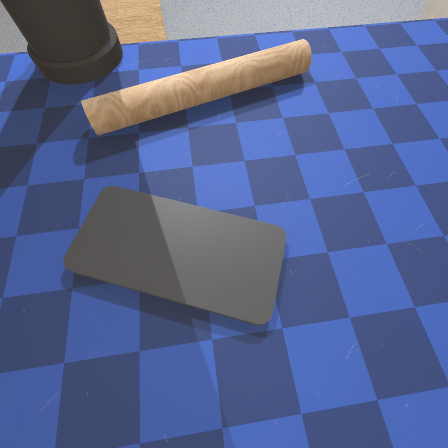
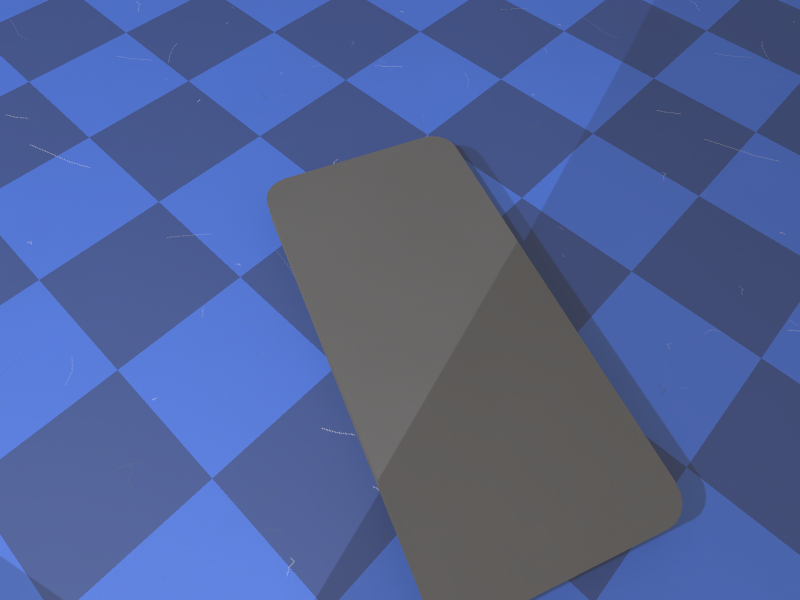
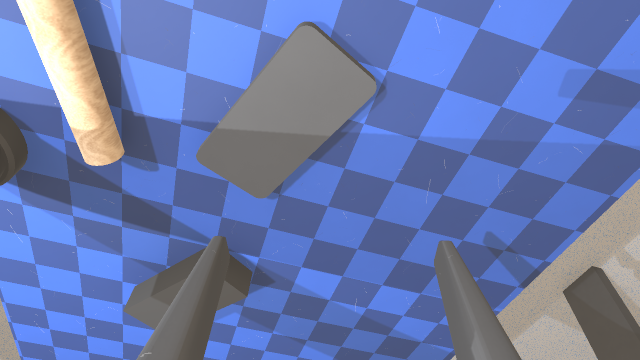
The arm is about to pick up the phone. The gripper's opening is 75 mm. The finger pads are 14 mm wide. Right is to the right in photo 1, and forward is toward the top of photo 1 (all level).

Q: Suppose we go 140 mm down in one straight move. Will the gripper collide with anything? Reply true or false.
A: false
